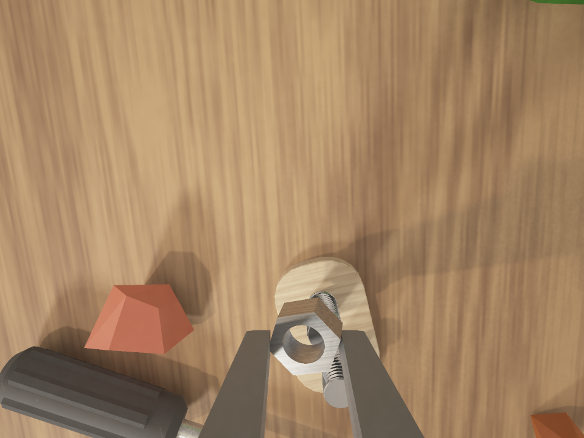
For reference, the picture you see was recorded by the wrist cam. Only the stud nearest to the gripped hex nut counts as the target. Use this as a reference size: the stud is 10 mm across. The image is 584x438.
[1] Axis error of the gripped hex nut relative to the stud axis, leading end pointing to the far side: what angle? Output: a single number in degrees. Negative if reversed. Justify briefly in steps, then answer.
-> Leading end at [308, 327]
10 mm back along its center line: [302, 348]
If it were straight, that would be at [308, 347]
The difference has a component of 1.0 px to the far side
At about 3.81 px/mm, that's 1.0 / 3.81 = 0.3 mm
Its tail end leans asin(0.3 / 10) = 2° that way, so its leading end points to the near side
Answer: -2

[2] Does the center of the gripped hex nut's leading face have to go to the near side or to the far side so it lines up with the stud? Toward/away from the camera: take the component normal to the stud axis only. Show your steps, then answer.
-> Leading end at [308, 327], stud at [325, 334]
Gap along the axis ≈ 3.0 mm
Pushed straight on, it lands at [308, 322]
Its miss has a component of 13.2 px to the near side
Scale that way ≈ 3.39 px/mm
Offset = 13.2 / 3.39 = 3.9 mm
Answer: Far side
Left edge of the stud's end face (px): [307, 335]
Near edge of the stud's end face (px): [324, 318]
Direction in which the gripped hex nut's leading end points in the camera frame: [0.18, -0.24, 0.95]
